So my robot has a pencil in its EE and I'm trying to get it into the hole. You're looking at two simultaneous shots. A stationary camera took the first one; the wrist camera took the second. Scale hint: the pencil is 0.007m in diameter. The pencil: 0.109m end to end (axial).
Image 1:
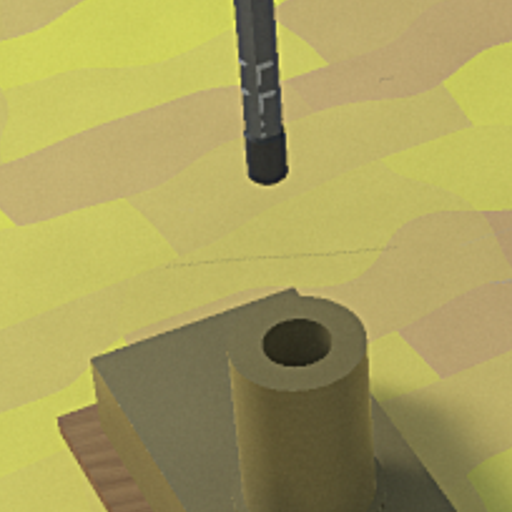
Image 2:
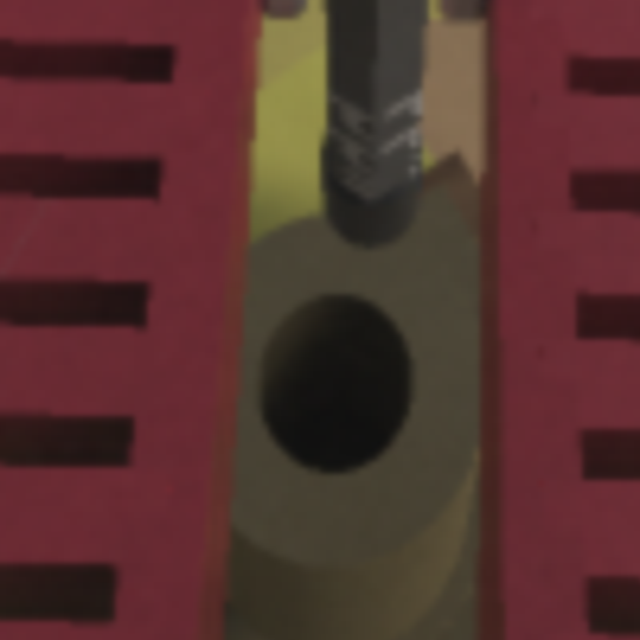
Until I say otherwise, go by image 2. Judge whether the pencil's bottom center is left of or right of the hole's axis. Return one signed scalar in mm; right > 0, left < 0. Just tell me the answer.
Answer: 2
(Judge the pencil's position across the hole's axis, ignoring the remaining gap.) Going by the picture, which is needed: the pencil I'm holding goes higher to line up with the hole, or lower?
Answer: lower
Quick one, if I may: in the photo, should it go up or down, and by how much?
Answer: Down, 2 mm
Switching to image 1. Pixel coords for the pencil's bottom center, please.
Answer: (268, 176)
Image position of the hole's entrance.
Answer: (297, 342)
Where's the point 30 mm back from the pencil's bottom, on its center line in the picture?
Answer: (256, 34)
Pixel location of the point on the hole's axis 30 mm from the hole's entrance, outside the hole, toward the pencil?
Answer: (286, 216)
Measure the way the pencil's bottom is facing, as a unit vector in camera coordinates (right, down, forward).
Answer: [-0.01, 0.73, 0.69]
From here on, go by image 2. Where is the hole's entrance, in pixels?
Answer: (335, 381)
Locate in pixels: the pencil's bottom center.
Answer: (371, 198)
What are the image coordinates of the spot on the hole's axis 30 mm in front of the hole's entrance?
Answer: (337, 269)
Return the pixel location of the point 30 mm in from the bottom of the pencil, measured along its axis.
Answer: (375, 38)
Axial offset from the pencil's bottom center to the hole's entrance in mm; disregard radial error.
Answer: 40 mm
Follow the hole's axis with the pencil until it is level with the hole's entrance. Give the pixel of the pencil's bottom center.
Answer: (364, 358)
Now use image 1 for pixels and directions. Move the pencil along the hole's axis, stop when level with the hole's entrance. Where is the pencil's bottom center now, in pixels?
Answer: (283, 348)
